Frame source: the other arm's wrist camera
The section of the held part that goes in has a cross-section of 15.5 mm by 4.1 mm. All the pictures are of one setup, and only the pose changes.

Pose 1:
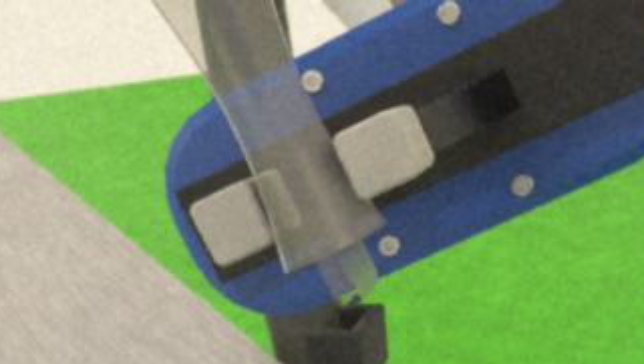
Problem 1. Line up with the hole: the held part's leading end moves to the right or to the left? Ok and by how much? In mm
left, 2.1 mm
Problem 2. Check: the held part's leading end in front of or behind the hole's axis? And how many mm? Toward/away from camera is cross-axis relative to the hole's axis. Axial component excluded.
in front, 0.8 mm
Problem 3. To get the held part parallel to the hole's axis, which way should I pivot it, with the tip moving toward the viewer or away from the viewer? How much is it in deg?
away, 5.2 degrees

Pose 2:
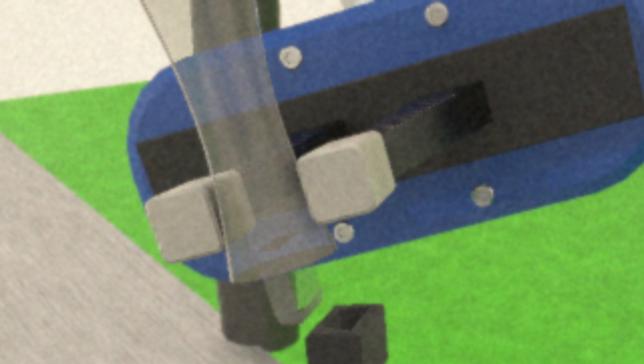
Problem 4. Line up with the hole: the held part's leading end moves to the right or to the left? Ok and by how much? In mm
right, 6.3 mm
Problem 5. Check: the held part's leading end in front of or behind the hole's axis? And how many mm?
behind, 1.6 mm
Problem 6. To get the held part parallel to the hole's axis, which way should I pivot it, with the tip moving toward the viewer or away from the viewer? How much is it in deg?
away, 1.8 degrees

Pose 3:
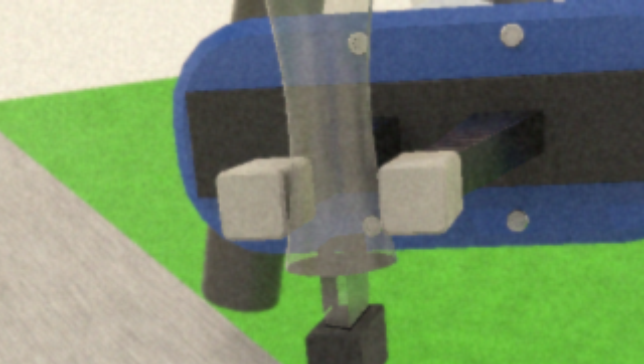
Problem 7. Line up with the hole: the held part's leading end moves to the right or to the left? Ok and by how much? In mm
0.0 mm
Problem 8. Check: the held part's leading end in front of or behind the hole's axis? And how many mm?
0.0 mm
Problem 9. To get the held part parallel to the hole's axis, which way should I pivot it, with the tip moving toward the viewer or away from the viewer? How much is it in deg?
0.0 degrees

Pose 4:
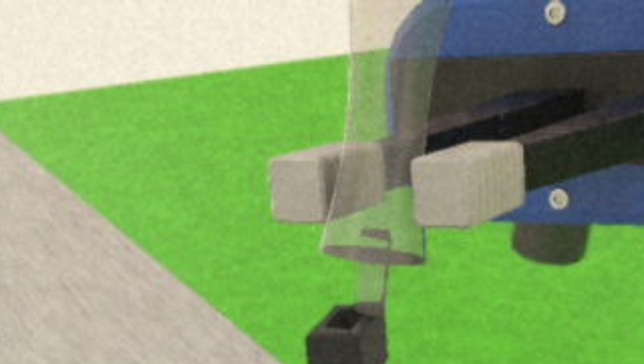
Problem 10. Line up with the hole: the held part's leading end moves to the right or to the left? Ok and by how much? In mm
left, 3.2 mm
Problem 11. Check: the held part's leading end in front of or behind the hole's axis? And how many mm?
behind, 2.4 mm
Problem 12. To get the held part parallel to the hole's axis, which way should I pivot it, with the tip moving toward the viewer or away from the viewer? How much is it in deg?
away, 2.0 degrees

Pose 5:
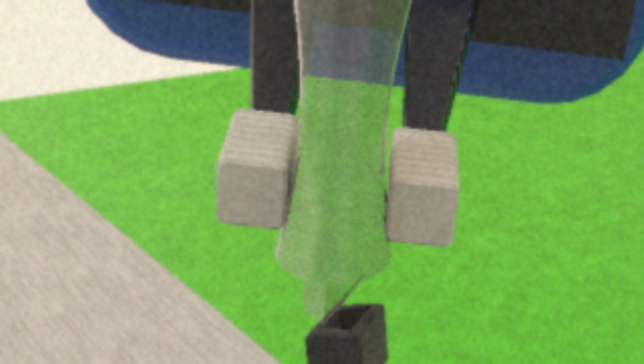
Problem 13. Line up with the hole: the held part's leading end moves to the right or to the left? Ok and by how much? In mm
right, 2.0 mm
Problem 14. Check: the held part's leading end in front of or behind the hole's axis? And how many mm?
behind, 2.1 mm
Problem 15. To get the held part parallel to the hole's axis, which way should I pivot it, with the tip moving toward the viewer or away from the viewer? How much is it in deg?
toward, 18.4 degrees

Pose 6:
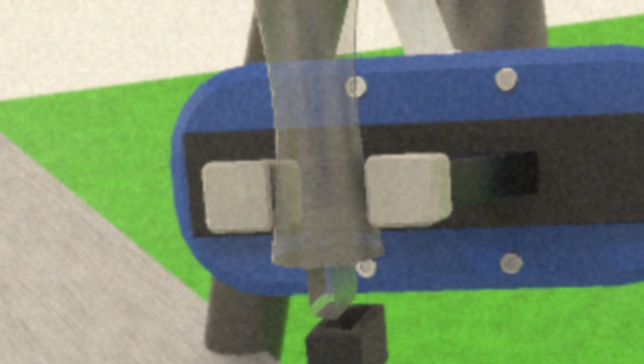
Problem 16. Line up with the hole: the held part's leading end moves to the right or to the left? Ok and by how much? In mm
right, 1.7 mm
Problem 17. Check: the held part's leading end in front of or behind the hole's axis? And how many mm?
in front, 0.7 mm
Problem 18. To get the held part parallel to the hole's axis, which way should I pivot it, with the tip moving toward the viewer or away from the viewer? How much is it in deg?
0.0 degrees

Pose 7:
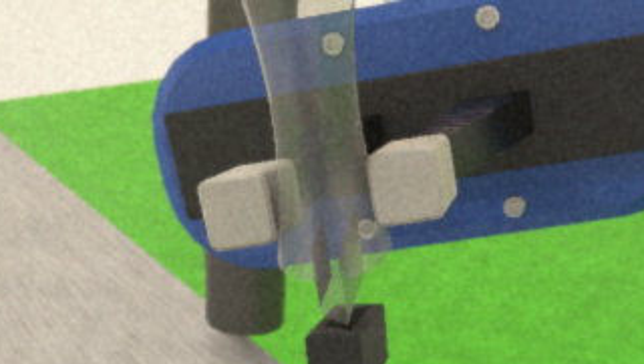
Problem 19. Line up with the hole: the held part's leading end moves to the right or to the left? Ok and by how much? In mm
right, 0.4 mm
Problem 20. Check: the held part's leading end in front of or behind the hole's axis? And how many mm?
in front, 1.7 mm
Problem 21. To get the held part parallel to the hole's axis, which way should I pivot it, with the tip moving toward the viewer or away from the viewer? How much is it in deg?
toward, 14.0 degrees
